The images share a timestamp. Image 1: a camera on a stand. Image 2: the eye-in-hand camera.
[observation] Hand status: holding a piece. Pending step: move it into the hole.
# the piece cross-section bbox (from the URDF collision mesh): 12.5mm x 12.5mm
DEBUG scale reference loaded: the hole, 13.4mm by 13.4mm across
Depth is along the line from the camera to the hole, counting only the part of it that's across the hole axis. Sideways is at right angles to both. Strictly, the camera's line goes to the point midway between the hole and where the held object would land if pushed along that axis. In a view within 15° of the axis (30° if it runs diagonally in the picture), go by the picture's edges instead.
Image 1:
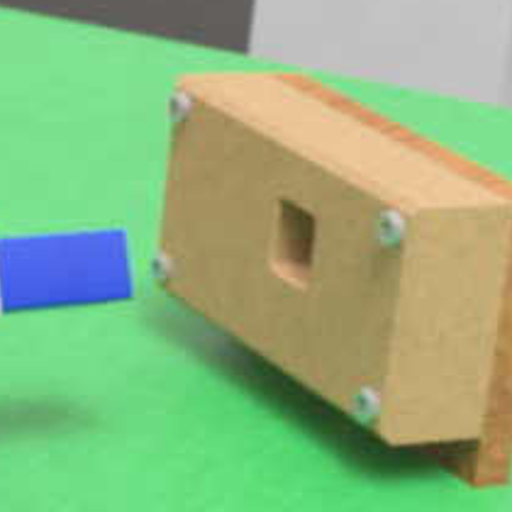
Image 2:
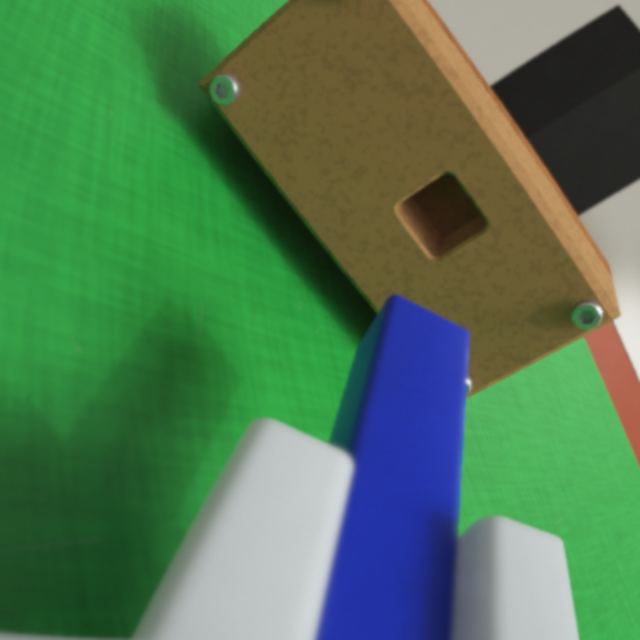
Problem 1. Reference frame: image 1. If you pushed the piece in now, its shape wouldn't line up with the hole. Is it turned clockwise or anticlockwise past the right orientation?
It's turned anticlockwise past it.
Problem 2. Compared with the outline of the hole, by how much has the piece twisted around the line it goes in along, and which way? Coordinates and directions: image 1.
Anticlockwise, 23.7°.
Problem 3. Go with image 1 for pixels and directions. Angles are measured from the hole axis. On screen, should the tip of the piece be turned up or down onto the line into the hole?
down
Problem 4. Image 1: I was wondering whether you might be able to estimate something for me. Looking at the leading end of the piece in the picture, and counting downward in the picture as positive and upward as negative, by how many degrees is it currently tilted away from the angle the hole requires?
-2.0°
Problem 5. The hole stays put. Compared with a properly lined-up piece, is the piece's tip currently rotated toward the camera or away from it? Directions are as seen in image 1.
The tip is rotated 6.2° away from the camera.
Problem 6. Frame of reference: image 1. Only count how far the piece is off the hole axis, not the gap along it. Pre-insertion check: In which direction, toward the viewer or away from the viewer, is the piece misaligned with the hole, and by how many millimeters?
Toward the viewer, 4.0 mm
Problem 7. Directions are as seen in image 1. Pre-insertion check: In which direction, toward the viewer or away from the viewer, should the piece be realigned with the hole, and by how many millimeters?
Away from the viewer, 4.0 mm
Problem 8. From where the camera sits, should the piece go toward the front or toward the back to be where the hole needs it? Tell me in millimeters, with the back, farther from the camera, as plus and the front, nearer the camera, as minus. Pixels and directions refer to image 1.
+4.0 mm
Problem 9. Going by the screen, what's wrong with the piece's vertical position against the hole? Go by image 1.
It's low
